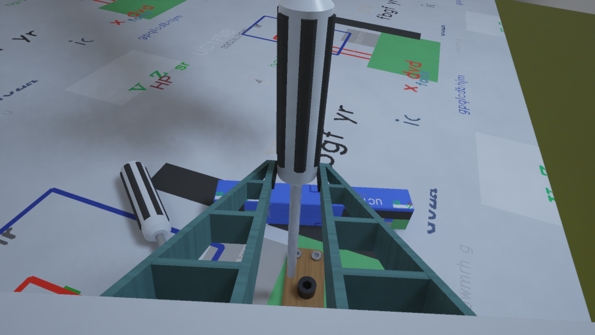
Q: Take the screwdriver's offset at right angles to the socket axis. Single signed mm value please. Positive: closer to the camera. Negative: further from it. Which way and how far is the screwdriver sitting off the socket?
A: 2.0

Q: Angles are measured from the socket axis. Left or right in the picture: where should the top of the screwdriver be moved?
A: Right

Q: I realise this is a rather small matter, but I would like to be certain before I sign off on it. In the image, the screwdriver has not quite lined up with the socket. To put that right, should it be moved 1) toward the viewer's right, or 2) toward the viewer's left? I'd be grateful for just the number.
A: 1

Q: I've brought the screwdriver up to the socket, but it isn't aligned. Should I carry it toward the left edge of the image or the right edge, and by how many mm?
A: The right edge, 9.5 mm

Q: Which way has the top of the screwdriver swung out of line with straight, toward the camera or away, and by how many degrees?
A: Away from the camera, 2°

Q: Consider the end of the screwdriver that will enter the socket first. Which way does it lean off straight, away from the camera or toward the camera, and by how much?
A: Toward the camera, 2°

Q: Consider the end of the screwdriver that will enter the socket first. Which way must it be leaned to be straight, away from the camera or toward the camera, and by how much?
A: Away from the camera, 2°
